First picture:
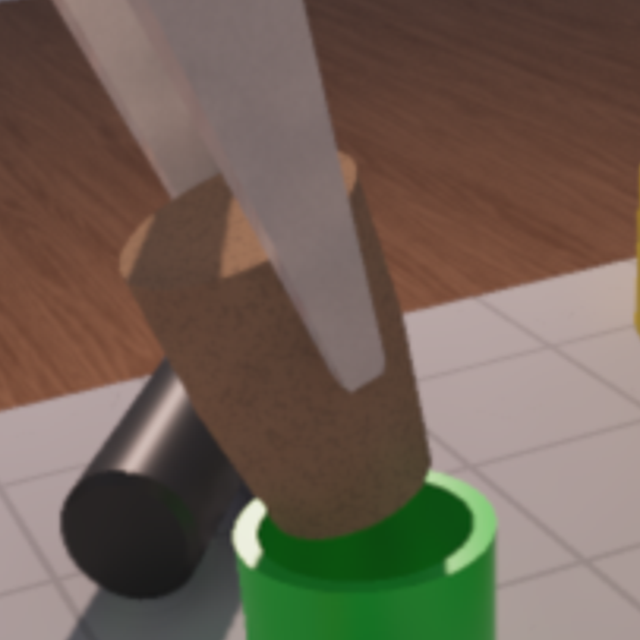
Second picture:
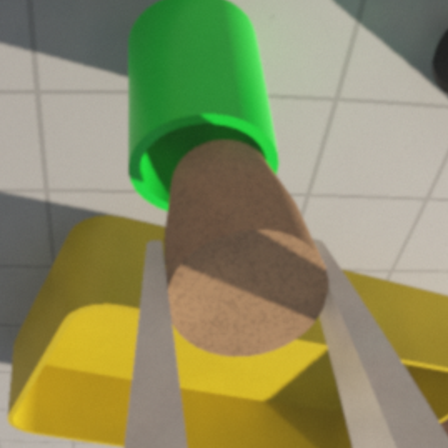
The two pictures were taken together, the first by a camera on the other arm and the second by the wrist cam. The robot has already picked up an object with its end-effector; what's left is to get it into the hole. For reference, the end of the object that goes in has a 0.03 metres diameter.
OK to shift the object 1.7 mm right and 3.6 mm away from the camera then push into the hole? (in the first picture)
Not yet. That move goes the wrong way. Swing the object's tail end 17° right and 6° away from the camera, pivoting on its leading end. Move the object 1.7 mm right and 3.6 mm towards the camera. Then slide it straight in.

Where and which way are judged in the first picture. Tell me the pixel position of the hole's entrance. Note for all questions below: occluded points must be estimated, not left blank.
[364, 525]

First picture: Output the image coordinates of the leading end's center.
[350, 483]

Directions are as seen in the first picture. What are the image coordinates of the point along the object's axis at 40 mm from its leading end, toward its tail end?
[241, 230]

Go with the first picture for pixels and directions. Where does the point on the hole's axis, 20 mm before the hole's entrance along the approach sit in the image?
[356, 392]

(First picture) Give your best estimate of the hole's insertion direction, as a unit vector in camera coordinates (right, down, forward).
[0.09, 0.81, 0.58]

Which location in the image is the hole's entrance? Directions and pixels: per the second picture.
[203, 169]

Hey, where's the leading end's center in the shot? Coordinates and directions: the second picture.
[221, 184]

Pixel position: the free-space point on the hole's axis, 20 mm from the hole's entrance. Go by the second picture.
[209, 235]

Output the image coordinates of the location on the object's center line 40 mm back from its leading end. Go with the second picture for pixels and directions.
[247, 291]

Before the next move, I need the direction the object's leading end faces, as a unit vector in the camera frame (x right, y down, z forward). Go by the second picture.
[-0.01, -0.60, 0.80]

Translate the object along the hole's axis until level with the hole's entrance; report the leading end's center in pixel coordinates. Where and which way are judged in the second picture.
[220, 169]

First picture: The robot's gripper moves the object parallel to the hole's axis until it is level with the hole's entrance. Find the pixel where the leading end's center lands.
[352, 514]
